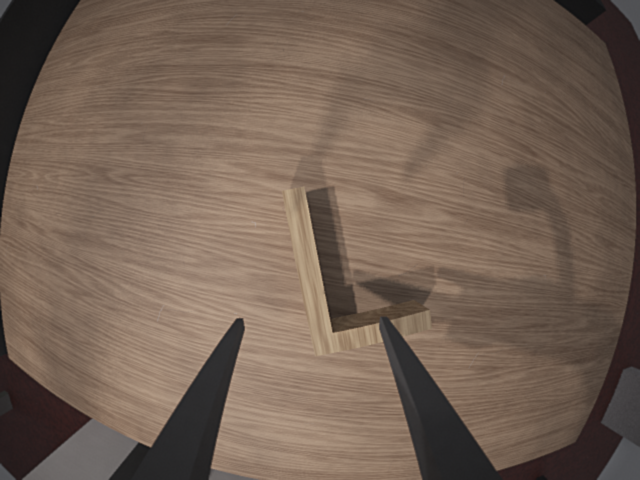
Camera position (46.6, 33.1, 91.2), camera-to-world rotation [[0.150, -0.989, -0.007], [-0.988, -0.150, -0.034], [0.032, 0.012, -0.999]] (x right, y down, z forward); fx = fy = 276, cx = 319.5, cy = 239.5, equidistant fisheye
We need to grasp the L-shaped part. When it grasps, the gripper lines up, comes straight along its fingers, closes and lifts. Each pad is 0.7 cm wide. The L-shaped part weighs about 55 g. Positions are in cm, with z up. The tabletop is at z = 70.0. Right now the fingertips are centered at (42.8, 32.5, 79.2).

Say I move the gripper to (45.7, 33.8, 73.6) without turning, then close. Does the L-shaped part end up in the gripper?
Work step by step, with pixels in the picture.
Open fingertips: (251, 249) and (347, 248)
Their height above the table: 3.6 cm
Way in: clear.
Between the pads: nothing. They close 0.2 cm short of it.
Answer: No.
